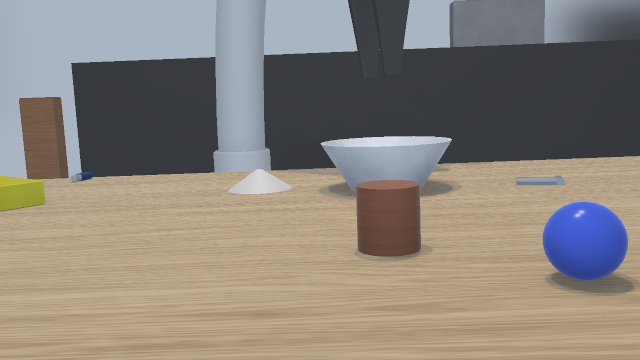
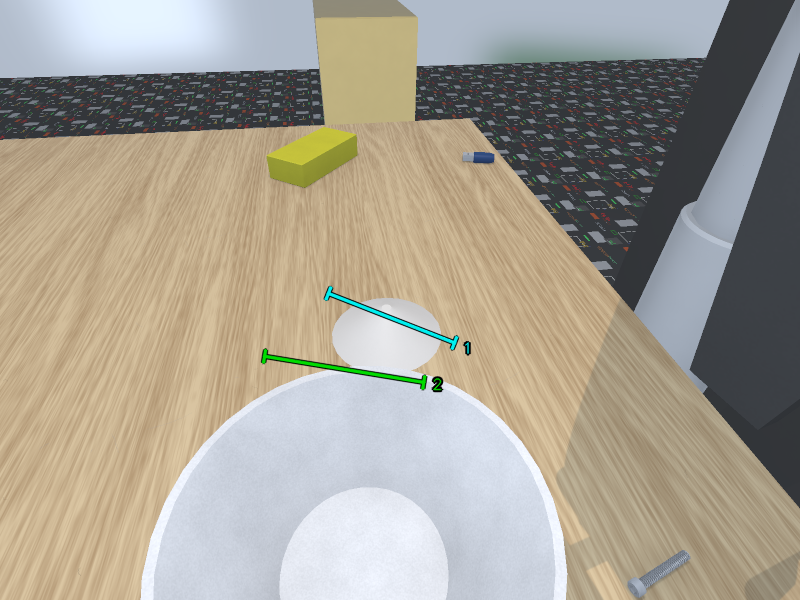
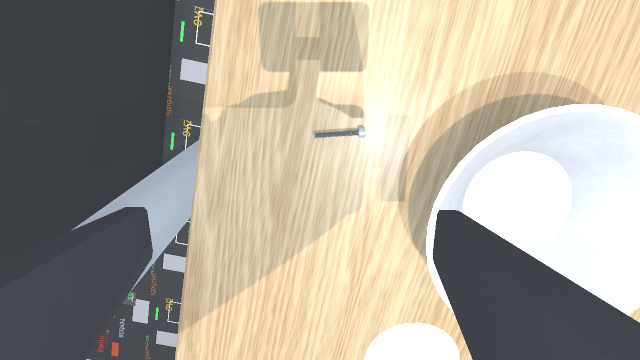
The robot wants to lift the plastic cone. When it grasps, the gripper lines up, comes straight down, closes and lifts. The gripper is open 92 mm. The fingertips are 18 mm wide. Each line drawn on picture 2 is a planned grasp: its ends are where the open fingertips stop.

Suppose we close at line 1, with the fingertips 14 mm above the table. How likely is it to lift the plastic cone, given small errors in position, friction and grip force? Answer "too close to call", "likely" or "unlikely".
unlikely
